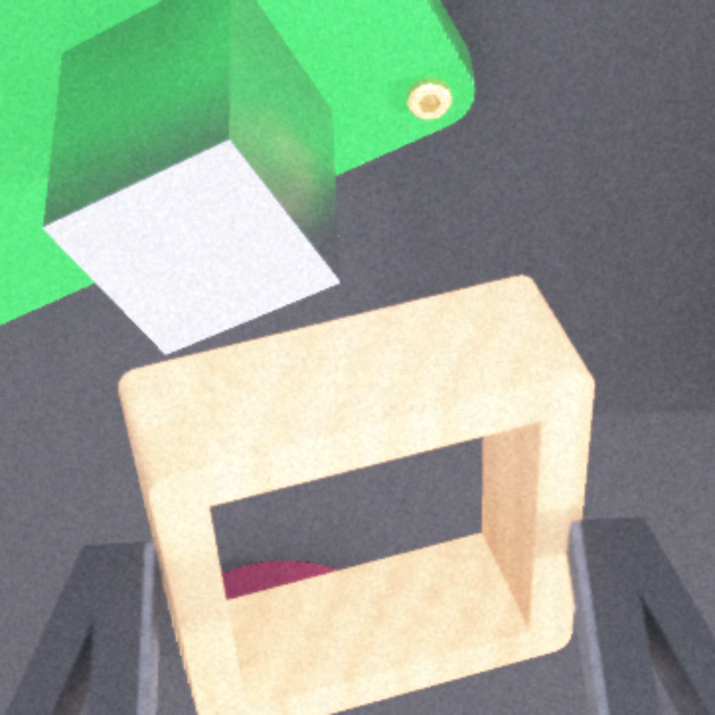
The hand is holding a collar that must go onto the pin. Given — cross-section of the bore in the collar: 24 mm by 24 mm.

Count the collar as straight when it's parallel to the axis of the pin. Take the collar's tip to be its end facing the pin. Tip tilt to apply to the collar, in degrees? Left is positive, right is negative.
-14°
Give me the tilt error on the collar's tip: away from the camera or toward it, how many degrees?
Away from the camera, 8°
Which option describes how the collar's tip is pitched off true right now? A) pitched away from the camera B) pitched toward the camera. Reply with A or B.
A
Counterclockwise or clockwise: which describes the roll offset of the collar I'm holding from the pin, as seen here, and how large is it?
Clockwise, 26°.
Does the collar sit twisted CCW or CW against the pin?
It sits twisted 26° CW.
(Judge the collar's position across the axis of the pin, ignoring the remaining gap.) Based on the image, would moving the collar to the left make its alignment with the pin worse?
No
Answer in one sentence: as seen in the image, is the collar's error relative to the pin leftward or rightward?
Its error is rightward.
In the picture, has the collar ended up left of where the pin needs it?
No
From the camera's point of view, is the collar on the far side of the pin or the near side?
The near side
